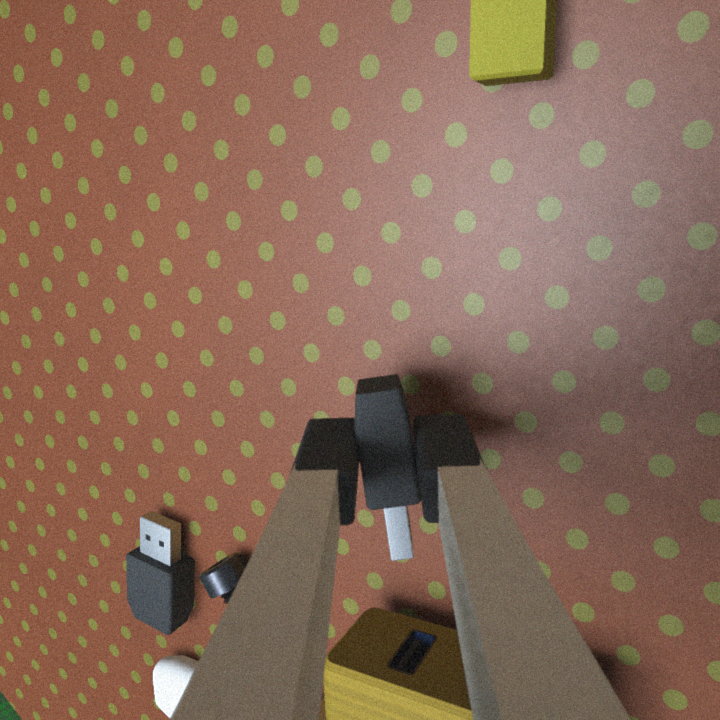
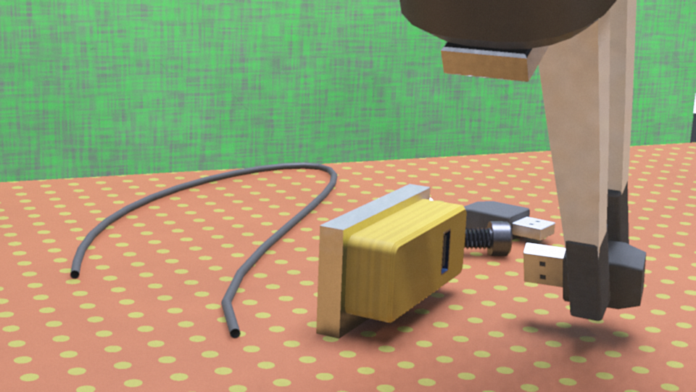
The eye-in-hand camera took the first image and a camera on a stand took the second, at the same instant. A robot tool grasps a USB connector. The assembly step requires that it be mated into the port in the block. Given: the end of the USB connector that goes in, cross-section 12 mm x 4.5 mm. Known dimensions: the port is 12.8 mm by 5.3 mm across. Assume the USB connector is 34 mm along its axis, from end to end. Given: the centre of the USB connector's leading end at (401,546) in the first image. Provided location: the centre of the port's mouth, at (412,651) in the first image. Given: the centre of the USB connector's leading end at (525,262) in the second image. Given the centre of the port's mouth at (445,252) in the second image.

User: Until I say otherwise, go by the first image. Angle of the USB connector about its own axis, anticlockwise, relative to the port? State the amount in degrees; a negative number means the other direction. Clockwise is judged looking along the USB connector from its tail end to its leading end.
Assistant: 27
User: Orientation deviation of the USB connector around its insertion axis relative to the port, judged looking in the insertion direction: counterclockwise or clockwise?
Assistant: counterclockwise
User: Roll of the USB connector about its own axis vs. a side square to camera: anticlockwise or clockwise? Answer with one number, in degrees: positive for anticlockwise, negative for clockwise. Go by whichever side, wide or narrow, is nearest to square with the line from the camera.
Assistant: -2
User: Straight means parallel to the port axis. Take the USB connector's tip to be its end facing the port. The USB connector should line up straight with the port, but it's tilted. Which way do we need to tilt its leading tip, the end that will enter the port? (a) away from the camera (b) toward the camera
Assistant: a
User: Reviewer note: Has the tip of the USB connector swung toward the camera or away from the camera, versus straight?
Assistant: The tip has swung 3° toward the camera.
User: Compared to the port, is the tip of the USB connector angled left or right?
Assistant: Right.
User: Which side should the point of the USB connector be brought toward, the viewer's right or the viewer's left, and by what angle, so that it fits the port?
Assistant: The viewer's left, 6°
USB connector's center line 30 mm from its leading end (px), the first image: (380,403)
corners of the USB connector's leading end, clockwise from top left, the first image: (390,534), (411,531), (414,558), (391,561)
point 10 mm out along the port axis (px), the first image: (411,609)
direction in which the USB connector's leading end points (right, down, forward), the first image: [0.15, 0.97, 0.17]
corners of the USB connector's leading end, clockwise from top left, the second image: (526,242), (526,271), (523,282), (522,252)
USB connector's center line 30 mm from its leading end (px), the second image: (628,277)
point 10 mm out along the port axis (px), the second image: (476,257)
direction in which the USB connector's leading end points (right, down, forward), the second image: [-0.94, -0.12, 0.33]
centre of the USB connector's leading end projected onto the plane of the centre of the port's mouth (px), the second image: (447,248)
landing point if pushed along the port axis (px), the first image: (404,651)
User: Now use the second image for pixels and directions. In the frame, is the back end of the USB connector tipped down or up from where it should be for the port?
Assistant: up
